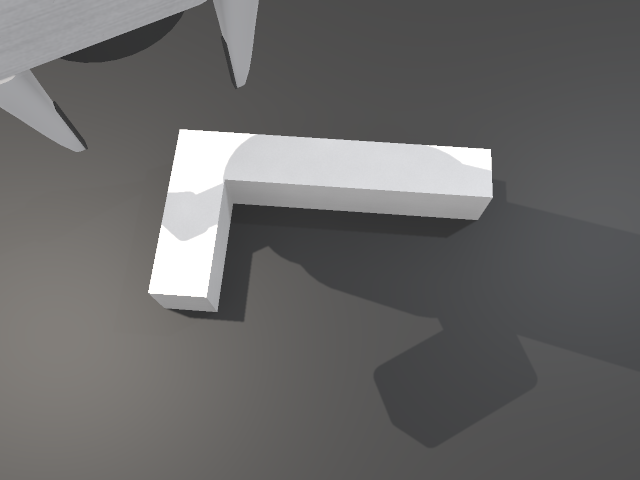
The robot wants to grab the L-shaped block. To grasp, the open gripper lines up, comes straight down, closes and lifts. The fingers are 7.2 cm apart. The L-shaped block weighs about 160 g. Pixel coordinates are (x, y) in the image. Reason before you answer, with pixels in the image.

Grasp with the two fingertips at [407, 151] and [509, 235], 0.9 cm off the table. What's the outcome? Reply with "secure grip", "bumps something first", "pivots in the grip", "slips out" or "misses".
Way in: clear.
The fingers overlap it by 2.0 cm from their tips.
They meet a corner or a slope.
That's too steep for friction to hold.
Answer: slips out
